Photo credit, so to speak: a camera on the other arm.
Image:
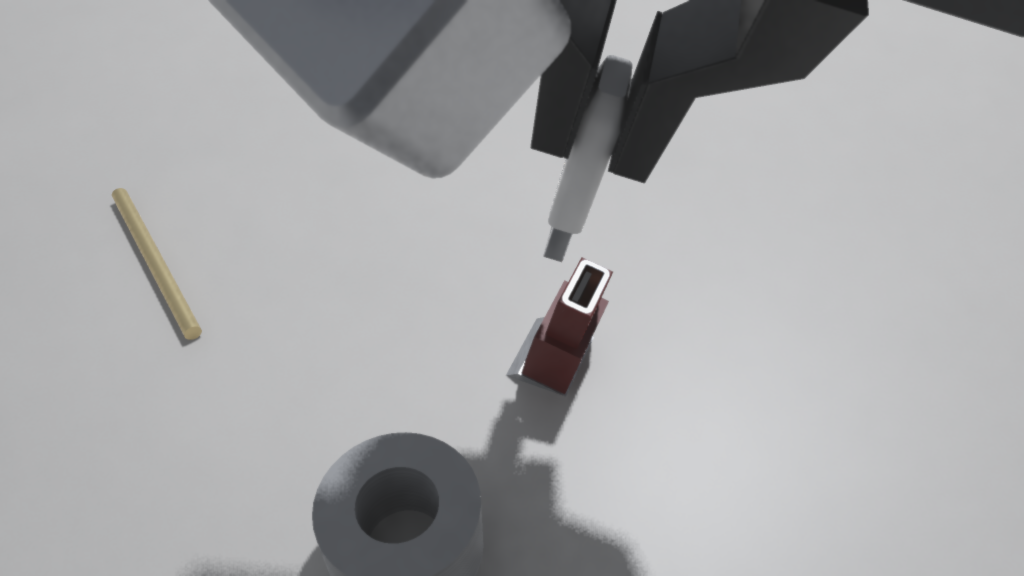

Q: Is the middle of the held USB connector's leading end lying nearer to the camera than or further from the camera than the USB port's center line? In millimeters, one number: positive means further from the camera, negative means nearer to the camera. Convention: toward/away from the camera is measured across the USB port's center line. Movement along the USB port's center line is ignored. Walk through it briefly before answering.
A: Tip at (557, 240), USB port at (586, 285)
Gap along the axis ≈ 8.6 mm
Pushed straight in, it lands at (549, 264)
Its miss has a component of 6.2 px further from the camera
Scale that way ≈ 3.27 px/mm
Offset = 6.2 / 3.27 = 1.9 mm
So: 1.9
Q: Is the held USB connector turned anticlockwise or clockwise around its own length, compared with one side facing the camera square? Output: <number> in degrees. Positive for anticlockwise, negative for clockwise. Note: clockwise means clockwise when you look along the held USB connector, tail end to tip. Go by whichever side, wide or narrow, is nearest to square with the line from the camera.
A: 3
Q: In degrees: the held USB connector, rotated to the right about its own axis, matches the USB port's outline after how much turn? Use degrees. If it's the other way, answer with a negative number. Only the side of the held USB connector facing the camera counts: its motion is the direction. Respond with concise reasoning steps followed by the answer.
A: Across its tip, its midline runs from (547, 238) to (567, 243)
Matched to the USB port, that would run from (548, 236) to (566, 245)
So it's rolled about 11° to the right
So: -11
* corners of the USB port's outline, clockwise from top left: (585, 263), (605, 272), (587, 309), (566, 300)
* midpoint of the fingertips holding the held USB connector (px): (597, 128)
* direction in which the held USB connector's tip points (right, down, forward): [-0.19, 0.59, 0.78]
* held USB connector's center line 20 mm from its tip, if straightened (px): (579, 177)
